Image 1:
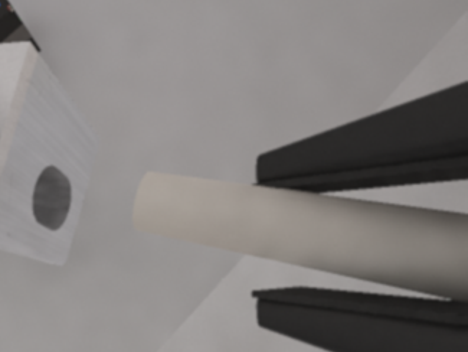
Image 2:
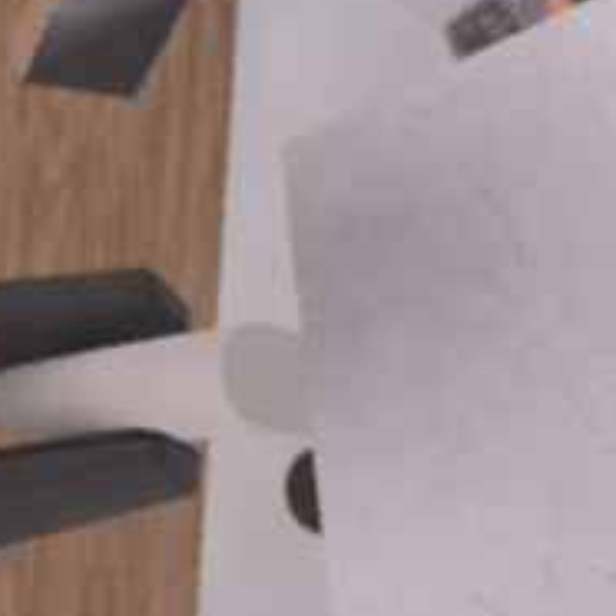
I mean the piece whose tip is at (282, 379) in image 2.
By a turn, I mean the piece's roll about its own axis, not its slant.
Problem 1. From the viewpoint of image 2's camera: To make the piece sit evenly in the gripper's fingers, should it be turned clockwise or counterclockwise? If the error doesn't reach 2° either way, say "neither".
neither
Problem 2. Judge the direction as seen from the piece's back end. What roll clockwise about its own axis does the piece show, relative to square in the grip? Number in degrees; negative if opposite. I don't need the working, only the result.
-1
